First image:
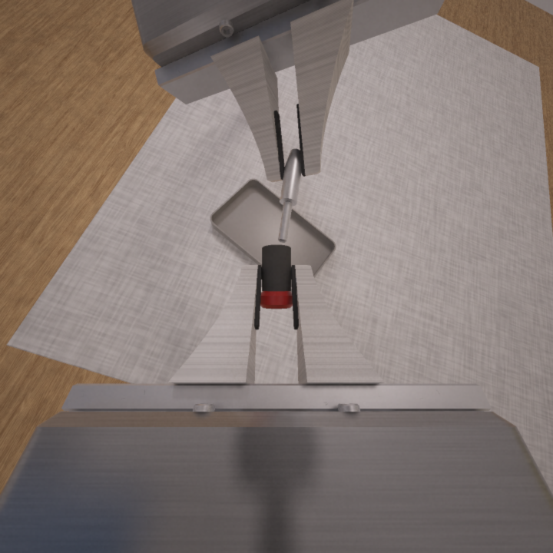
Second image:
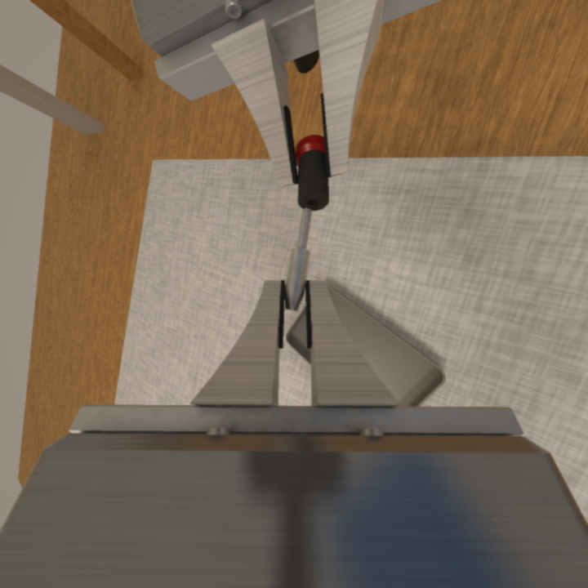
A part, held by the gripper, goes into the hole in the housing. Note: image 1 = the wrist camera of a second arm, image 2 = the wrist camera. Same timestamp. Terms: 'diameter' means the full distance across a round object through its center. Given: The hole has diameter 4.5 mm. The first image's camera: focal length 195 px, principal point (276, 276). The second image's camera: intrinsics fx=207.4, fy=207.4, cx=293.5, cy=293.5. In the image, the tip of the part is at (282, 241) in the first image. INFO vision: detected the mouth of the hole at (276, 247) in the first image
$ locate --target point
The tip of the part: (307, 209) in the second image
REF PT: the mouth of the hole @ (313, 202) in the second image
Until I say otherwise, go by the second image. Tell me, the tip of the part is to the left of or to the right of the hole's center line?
Left
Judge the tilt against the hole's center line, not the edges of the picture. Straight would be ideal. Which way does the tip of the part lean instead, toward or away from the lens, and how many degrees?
Toward the lens, 3°
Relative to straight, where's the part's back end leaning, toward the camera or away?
It's leaning away from the camera.
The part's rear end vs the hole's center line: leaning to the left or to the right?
Left
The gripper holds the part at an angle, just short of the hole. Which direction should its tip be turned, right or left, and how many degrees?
Left, 8 degrees
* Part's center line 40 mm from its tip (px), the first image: (295, 156)
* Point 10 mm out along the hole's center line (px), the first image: (276, 225)
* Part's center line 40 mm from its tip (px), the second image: (292, 305)
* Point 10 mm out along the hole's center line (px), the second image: (313, 225)
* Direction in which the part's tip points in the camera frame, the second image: [0.15, -0.98, 0.12]
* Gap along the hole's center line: 0.0027 m
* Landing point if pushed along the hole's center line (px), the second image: (307, 203)
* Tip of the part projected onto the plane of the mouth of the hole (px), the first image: (282, 247)
